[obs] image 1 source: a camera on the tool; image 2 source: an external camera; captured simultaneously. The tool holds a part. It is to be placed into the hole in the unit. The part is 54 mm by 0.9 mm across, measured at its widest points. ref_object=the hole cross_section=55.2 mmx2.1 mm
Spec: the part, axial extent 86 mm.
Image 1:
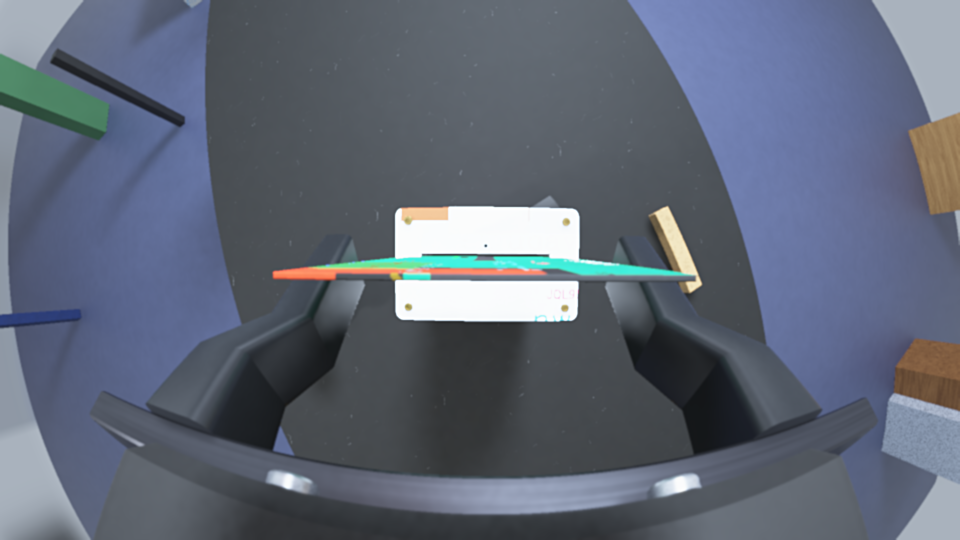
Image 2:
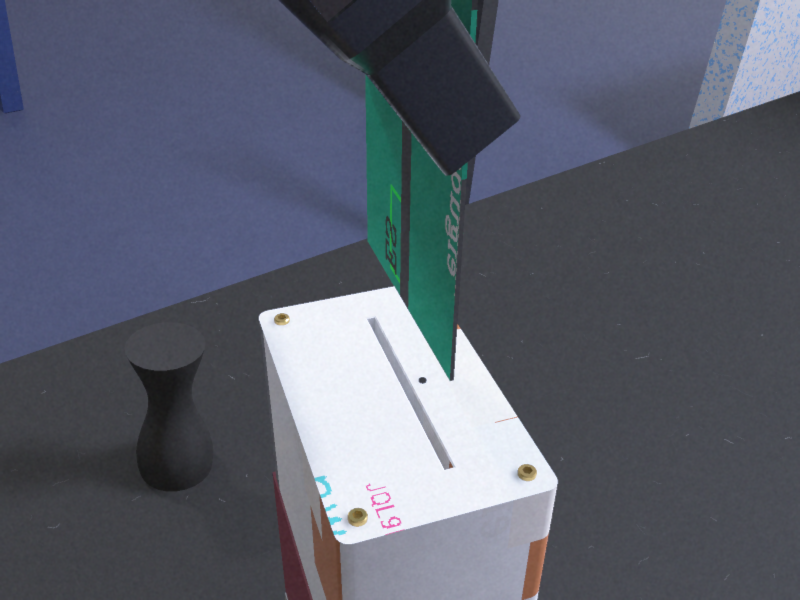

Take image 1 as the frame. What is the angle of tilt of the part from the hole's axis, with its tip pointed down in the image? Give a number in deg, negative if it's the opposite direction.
0.0
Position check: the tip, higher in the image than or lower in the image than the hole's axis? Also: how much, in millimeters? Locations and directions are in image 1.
lower, 0.3 mm
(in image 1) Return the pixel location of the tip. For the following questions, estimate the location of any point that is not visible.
[485, 258]
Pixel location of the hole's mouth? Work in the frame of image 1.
[485, 255]
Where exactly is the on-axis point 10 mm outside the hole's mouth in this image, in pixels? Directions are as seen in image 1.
[485, 256]
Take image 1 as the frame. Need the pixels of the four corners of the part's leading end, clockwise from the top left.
[414, 256], [556, 257], [556, 259], [414, 258]
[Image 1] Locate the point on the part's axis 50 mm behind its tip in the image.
[485, 264]
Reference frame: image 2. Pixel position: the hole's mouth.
[405, 384]
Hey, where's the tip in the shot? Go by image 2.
[406, 303]
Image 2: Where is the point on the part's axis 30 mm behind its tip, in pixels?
[408, 182]
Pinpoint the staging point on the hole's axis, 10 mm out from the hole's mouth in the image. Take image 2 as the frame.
[406, 352]
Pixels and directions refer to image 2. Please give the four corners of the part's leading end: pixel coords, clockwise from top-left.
[369, 244], [372, 244], [451, 376], [447, 377]
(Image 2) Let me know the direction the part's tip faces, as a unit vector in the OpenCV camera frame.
[-0.01, 0.81, 0.59]
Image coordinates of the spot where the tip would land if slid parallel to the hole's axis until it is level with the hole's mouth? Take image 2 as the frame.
[404, 384]
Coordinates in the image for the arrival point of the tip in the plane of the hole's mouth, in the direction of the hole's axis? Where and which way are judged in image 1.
[485, 256]
